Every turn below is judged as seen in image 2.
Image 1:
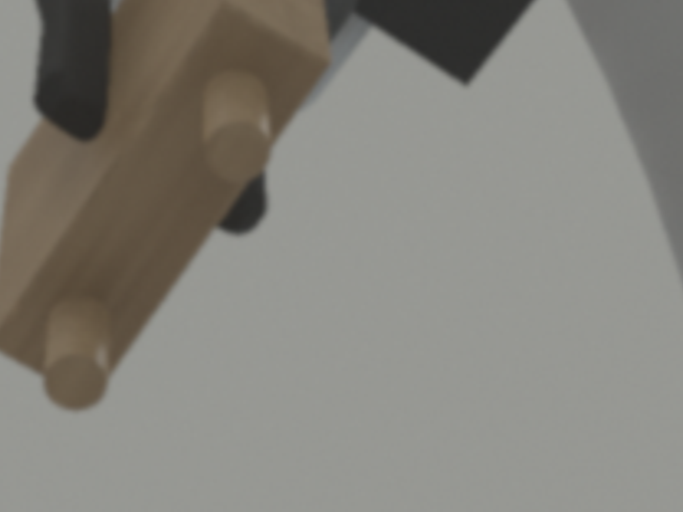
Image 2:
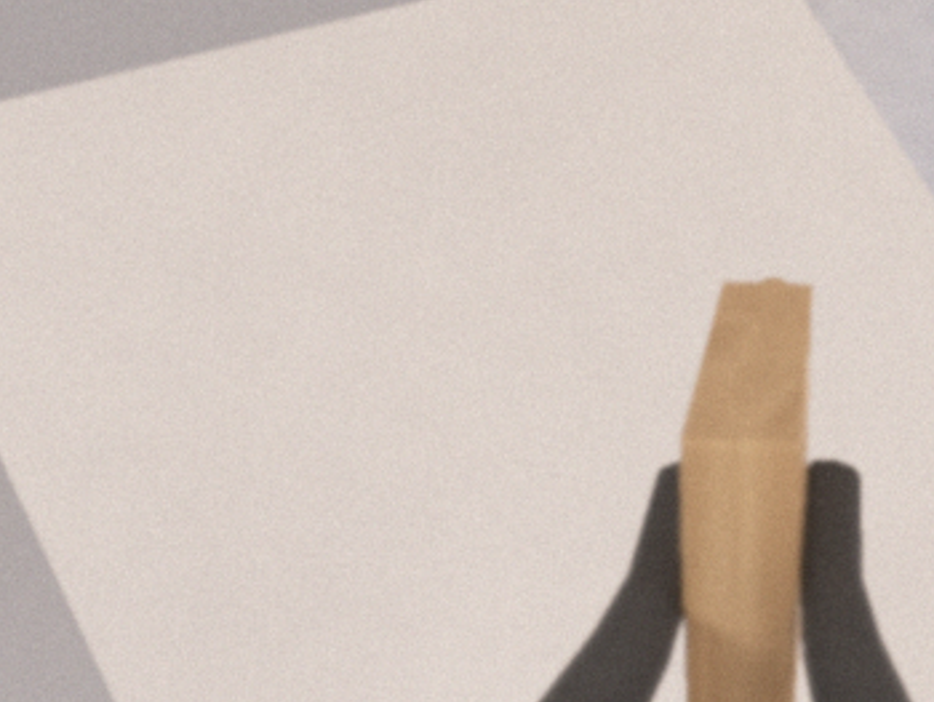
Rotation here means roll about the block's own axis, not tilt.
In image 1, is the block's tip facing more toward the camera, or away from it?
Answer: toward

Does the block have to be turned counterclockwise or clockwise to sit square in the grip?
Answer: counterclockwise
